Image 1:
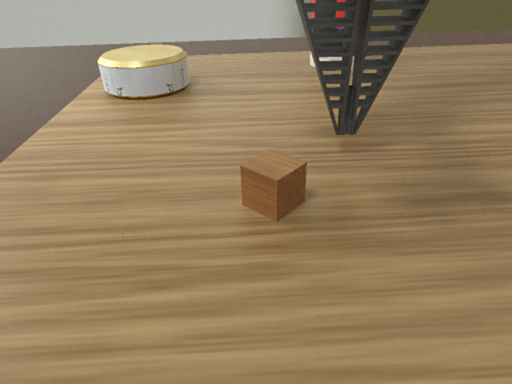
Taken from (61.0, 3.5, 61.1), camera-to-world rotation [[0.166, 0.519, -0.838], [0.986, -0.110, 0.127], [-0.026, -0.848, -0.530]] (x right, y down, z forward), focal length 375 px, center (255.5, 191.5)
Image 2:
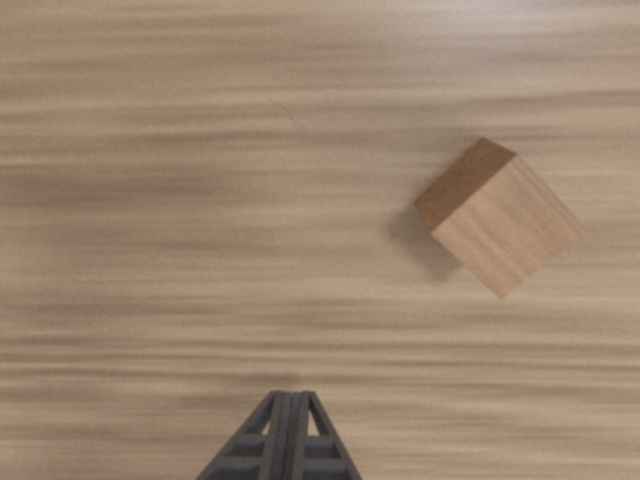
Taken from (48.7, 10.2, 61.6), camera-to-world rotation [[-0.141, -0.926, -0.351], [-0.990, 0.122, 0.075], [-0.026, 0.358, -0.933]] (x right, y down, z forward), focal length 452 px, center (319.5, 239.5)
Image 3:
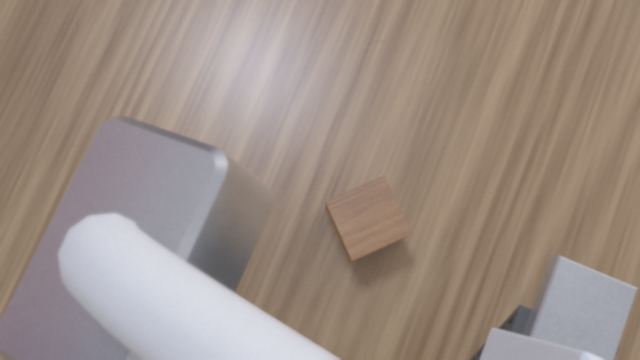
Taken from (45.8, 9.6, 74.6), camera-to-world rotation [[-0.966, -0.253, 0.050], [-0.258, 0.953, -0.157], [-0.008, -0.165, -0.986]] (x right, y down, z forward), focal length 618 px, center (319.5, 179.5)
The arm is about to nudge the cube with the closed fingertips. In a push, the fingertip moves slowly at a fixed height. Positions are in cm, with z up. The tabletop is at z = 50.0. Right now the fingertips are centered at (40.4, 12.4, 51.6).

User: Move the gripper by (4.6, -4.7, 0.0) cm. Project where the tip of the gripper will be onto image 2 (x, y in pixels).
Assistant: (463, 216)

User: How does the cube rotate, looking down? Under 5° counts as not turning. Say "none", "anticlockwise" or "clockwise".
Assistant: clockwise

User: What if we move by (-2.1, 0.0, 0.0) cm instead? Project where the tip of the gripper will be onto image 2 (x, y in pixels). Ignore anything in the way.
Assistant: (305, 457)

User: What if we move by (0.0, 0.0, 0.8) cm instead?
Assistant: (290, 418)
